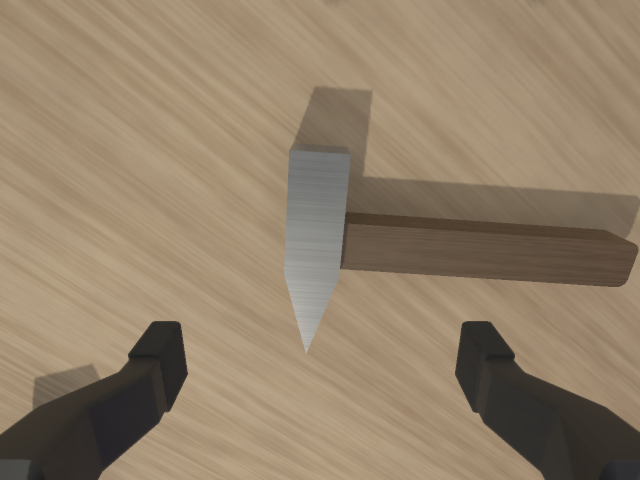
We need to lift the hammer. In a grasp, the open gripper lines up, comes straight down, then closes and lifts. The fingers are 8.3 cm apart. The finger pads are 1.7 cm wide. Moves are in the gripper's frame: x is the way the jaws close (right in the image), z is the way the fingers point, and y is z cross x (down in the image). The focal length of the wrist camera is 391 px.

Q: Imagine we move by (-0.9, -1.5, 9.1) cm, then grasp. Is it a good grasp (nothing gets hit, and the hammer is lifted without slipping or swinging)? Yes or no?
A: No

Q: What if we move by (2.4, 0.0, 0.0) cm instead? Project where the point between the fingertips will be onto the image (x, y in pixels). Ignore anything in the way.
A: (400, 349)

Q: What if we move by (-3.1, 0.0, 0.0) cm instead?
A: (220, 348)

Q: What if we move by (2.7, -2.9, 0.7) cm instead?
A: (412, 253)

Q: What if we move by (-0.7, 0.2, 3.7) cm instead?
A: (304, 297)
